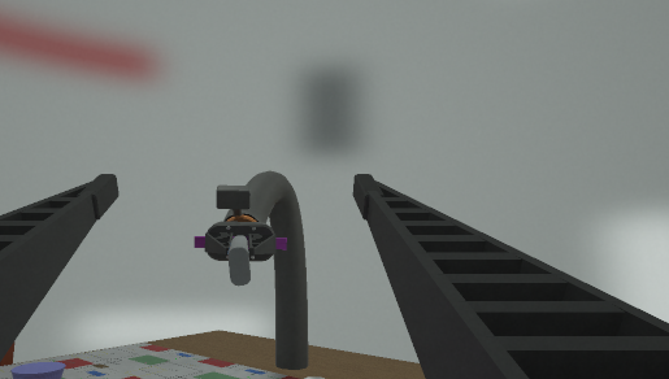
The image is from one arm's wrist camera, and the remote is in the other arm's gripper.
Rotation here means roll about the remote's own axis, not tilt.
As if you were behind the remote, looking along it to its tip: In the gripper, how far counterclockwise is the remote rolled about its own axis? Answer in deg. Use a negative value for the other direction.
-7
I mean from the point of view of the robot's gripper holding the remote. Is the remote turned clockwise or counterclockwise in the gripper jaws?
Clockwise
